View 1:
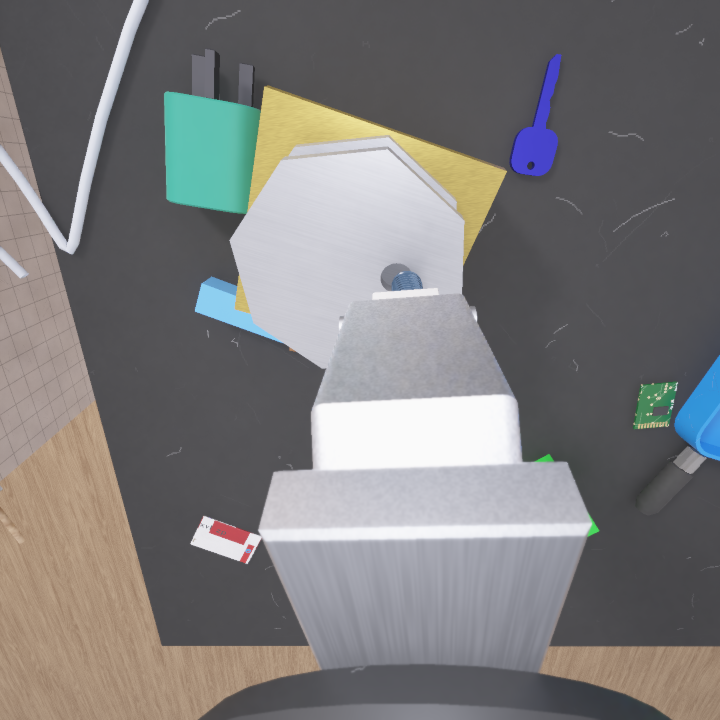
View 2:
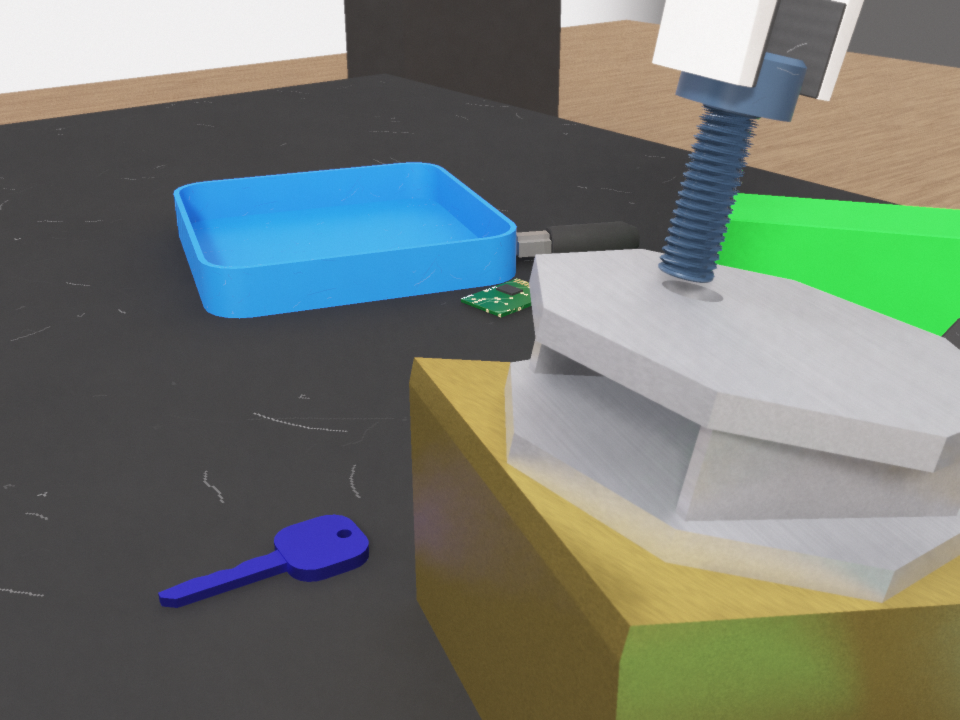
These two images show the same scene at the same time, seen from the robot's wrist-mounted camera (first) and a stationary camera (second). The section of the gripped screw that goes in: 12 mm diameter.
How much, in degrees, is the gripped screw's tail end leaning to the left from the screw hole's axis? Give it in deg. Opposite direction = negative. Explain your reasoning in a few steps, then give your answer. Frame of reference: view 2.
Tip at (684, 274)
30 mm back along its center line: (726, 128)
If it were straight, that would be at (725, 128)
The difference has a component of 0.6 px to the right
At about 5.19 px/mm, that's 0.6 / 5.19 = 0.1 mm
Its tail end leans asin(0.1 / 30) = 0° that way
Final answer: 0

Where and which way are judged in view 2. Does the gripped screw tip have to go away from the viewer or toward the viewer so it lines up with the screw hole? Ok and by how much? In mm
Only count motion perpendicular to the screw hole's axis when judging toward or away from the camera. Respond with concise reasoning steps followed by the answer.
View 2: tip at (684, 274), screw hole at (692, 291)
View 1: tip at (406, 284), screw hole at (396, 278)
Let g be the gap along the axis, d the offset away from view 2's camera, and s the offset to the right in view 2
s ≈ -2.4 mm
In view 2 it looks 2.9 mm out along the axis: 0.97 g + 0.23 d = 2.9
In view 1 it looks 2.3 mm out along the axis: 0.42 g + 0.75 d + 0.51 s = 2.3
Solving: g = 2.2 mm, d = 3.5 mm
Final answer: Toward, 3.5 mm
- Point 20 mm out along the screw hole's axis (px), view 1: (396, 302)
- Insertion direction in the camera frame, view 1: [0.06, -0.59, 0.80]
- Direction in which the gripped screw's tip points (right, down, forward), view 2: [-0.21, 0.92, 0.32]
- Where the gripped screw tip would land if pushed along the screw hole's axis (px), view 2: (682, 284)
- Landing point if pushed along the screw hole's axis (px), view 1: (406, 281)

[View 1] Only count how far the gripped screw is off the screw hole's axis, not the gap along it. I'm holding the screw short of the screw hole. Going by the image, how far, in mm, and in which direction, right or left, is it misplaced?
3.9 mm, right

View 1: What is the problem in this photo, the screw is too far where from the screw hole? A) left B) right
B
